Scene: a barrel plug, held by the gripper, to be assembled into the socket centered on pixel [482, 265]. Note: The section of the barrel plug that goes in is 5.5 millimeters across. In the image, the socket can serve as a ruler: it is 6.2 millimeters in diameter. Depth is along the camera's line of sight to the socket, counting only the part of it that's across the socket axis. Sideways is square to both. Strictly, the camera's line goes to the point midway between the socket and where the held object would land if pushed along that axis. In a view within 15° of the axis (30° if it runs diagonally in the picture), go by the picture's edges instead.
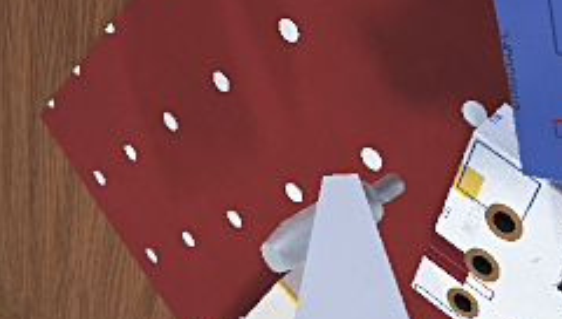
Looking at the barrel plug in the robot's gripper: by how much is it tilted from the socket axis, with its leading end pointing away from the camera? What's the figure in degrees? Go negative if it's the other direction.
-1

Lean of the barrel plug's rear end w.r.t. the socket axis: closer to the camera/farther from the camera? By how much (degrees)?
1° farther

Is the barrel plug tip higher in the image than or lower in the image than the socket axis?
higher

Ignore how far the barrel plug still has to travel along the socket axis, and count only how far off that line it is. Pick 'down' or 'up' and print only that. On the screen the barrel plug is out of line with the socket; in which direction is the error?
up

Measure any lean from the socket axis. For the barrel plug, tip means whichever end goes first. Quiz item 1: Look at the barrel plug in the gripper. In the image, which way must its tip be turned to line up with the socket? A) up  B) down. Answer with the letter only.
A

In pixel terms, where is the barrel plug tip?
[397, 182]

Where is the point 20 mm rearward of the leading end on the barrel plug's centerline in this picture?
[337, 218]

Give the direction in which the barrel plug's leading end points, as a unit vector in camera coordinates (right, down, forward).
[0.74, -0.43, 0.52]

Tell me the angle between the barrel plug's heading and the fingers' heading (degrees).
48

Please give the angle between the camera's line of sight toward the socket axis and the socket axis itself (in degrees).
51

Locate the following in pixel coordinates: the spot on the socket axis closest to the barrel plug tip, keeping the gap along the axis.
[468, 279]

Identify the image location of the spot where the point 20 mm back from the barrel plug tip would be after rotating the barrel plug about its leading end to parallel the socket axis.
[345, 226]

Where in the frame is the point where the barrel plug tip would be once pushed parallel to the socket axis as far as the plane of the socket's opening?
[412, 169]

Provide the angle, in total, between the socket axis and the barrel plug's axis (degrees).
7
